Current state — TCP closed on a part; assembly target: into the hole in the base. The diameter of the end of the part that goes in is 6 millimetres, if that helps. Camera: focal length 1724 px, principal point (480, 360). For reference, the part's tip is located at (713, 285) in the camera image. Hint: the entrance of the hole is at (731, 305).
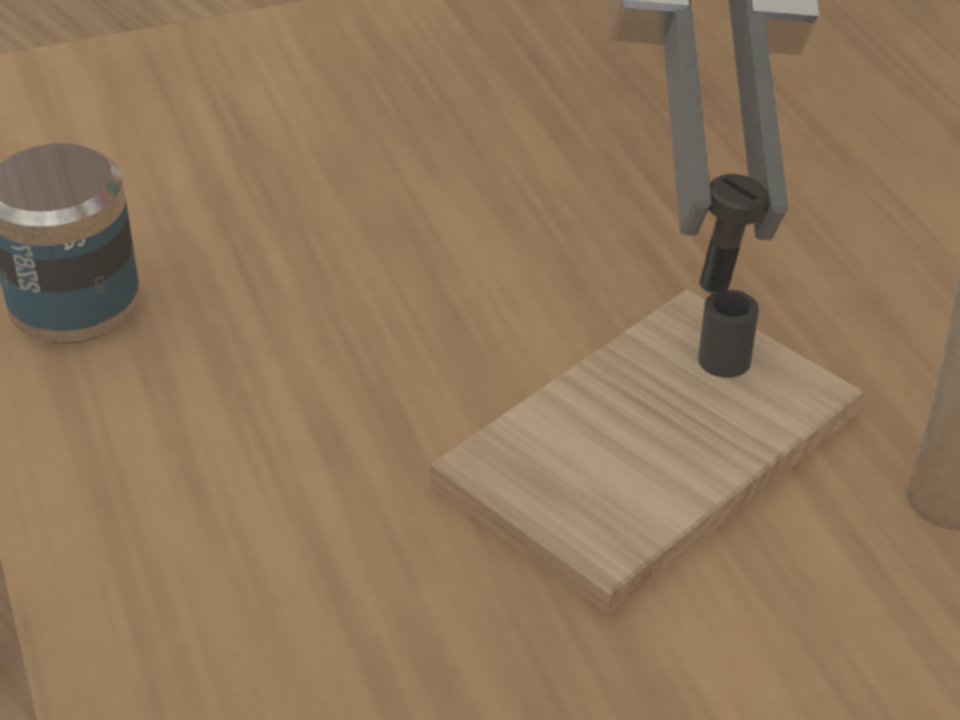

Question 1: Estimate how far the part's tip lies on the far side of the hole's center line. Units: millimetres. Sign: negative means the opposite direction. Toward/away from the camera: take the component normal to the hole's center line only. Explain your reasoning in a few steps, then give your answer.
Lower end at (713, 285), hole at (731, 305)
Gap along the axis ≈ 2.3 mm
Pushed straight in, it lands at (712, 295)
Its miss has a component of 7.5 px to the far side
Scale that way ≈ 3.19 px/mm
Offset = 7.5 / 3.19 = 2.4 mm
So: +2.4
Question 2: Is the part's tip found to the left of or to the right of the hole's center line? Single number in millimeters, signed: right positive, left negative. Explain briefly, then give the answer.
Lower end at (713, 285), hole at (731, 305)
Gap along the axis ≈ 2.3 mm
Pushed straight in, it lands at (712, 295)
Its miss has a component of 20.3 px left
Scale that way ≈ 5.17 px/mm
Offset = 20.3 / 5.17 = 3.9 mm
So: -3.9
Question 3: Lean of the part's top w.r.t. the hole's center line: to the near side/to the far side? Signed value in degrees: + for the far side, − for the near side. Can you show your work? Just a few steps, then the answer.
If it were straight, the part would be seen about 52° from end-on
It's seen about 54° from end-on
Its top leans 54 - 52 = 2° to the far side, so its lower end points to the near side
So: +2
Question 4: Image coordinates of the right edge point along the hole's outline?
(750, 307)
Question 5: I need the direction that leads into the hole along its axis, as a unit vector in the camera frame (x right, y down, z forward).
[-0.01, 0.75, 0.66]
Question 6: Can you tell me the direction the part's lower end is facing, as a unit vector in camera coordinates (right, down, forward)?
[-0.12, 0.75, 0.64]
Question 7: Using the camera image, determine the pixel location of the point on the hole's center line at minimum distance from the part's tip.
(733, 295)
